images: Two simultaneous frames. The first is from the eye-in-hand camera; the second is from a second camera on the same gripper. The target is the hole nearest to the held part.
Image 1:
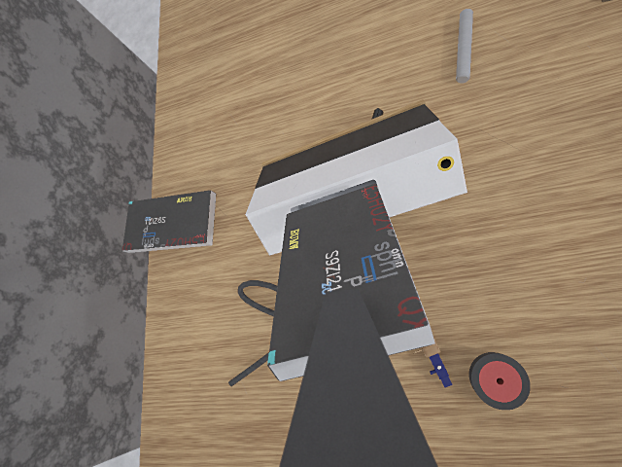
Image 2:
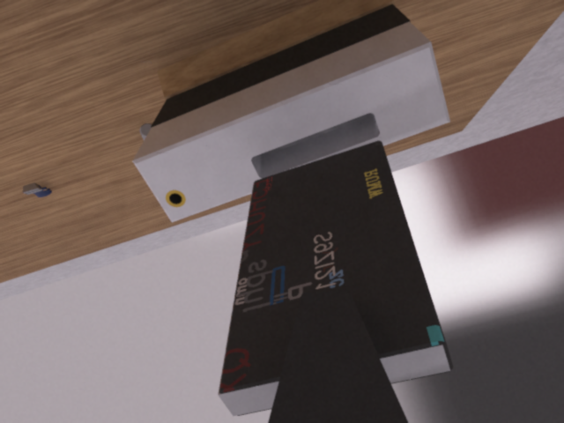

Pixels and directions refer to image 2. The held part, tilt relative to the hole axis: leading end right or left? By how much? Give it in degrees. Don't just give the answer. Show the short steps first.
Leading end at (319, 171)
50 mm back along its center line: (322, 232)
If it were straight, that would be at (327, 230)
The difference has a component of 4.6 px left
At about 2.55 px/mm, that's 4.6 / 2.55 = 1.8 mm
Its tail end leans asin(1.8 / 50) = 2° that way, so its leading end points right
Answer: Right, 2°

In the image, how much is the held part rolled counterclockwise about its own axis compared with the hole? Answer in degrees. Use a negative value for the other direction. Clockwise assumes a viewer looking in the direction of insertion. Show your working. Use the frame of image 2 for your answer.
Across its leading end, its midline runs from (258, 191) to (384, 150)
Matched to the hole, that would run from (258, 192) to (383, 149)
So it's rolled about 1° clockwise
Answer: -1

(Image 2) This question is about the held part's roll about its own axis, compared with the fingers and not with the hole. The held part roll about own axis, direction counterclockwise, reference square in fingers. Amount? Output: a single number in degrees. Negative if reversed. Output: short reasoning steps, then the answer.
Across its leading end, its midline runs from (258, 191) to (384, 150)
Square in the fingers, that would run from (253, 176) to (386, 165)
So it's rolled about 15° counterclockwise
Answer: 15

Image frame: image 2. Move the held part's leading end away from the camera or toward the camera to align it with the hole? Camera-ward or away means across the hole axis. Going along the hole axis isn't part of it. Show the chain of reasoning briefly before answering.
Image 2: leading end at (319, 171), hole at (314, 147)
Image 1: leading end at (332, 206), hole at (334, 201)
Let g be the gap along the axis, d the offset away from image 2's camera, and s the offset to the right in image 2
s ≈ 0.7 mm
In image 2 it looks 11.8 mm out along the axis: 0.43 g + 0.9 d = 11.8
In image 1 it looks 3.0 mm out along the axis: 0.47 g - 0.88 d + 0.08 s = 3.0
Solving: g = 16.3 mm, d = 5.3 mm
Answer: Toward

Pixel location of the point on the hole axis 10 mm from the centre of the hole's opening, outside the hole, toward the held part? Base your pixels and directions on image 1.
(334, 208)

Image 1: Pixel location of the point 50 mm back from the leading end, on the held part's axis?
(337, 249)

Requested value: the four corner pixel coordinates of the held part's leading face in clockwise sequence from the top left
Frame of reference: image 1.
(286, 214), (376, 183), (380, 198), (292, 227)

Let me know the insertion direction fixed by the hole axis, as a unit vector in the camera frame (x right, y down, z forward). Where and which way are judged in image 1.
[0.04, -0.55, 0.84]

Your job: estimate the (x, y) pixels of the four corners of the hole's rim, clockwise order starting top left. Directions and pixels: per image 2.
(249, 158), (373, 111), (381, 135), (260, 179)

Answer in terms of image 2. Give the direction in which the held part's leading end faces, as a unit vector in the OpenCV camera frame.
[0.03, -0.55, 0.84]

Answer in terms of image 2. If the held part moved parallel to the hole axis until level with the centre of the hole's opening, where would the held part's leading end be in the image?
(317, 156)

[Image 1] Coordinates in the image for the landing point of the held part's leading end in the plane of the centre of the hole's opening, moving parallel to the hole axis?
(332, 195)

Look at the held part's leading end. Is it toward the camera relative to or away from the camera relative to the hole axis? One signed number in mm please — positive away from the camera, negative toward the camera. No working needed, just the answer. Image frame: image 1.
-5.3

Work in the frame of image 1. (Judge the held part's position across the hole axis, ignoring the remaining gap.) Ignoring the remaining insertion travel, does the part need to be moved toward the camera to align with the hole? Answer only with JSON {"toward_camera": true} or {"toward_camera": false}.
{"toward_camera": false}
